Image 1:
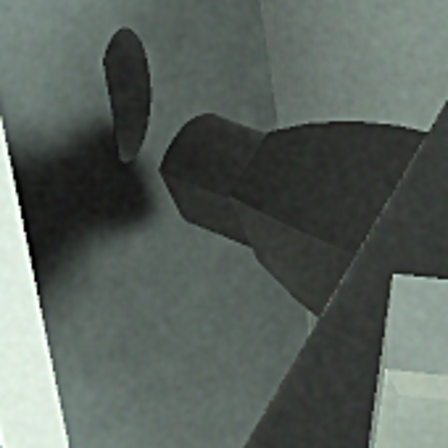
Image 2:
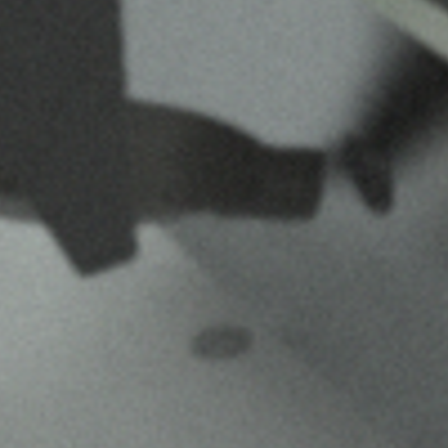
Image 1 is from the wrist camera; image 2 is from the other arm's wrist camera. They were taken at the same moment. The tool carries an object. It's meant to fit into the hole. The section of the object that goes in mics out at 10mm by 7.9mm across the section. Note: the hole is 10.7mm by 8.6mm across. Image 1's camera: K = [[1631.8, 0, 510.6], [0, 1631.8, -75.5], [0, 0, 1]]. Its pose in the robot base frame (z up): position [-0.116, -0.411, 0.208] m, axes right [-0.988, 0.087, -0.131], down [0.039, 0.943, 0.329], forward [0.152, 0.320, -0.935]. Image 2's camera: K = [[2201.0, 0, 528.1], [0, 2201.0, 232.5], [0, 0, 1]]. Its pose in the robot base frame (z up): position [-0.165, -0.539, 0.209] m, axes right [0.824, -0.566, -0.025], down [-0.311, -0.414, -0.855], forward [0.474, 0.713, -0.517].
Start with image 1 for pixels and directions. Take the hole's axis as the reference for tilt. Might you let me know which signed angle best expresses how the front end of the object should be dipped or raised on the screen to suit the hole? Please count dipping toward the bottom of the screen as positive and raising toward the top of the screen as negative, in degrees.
+19°

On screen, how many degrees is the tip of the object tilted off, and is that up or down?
19°, up

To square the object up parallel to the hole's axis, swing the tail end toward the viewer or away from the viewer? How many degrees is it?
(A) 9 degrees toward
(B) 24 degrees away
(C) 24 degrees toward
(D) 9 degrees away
D

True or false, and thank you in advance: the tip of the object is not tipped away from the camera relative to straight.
False

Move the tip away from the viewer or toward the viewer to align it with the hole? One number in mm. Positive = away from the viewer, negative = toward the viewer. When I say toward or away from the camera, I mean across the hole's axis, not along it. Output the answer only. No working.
-7.8

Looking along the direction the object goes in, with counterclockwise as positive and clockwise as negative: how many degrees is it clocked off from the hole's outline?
31°
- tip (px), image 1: [187, 167]
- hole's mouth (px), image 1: [126, 94]
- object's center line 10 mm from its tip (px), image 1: [289, 207]
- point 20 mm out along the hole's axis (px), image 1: [369, 88]
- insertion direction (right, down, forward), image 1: [-0.99, 0.04, 0.15]
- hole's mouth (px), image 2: [368, 169]
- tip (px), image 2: [311, 177]
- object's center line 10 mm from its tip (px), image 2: [223, 172]
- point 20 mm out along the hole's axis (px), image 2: [201, 227]
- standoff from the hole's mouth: 2.3 mm
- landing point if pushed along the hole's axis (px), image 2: [329, 171]
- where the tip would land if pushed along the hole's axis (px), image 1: [161, 168]

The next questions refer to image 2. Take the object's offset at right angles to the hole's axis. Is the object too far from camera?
Yes
